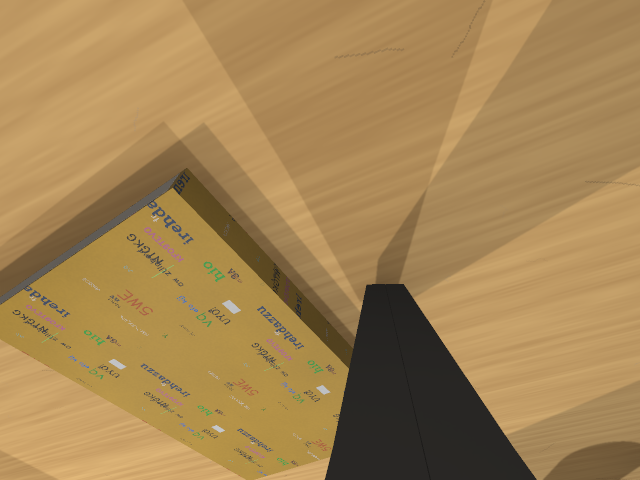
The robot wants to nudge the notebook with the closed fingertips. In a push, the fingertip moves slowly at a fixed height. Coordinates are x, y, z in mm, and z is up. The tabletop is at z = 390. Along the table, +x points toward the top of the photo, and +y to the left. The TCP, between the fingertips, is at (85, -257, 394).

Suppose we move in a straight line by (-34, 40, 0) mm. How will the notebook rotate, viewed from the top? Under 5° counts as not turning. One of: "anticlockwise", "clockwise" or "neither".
clockwise
